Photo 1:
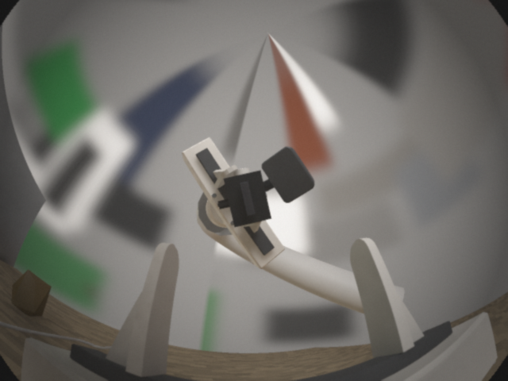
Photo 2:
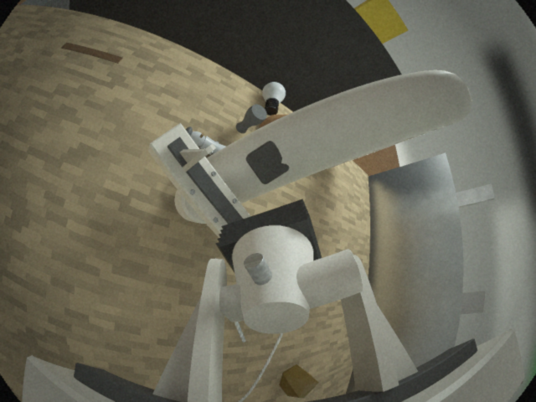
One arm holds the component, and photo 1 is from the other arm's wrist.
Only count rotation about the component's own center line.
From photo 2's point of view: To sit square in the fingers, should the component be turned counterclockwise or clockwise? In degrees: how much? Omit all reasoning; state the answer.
21.3° clockwise
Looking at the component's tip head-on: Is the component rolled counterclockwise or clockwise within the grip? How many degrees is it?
21.3° clockwise
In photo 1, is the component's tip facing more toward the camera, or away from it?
toward
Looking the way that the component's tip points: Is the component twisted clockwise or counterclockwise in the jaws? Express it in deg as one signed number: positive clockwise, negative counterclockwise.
-21.3
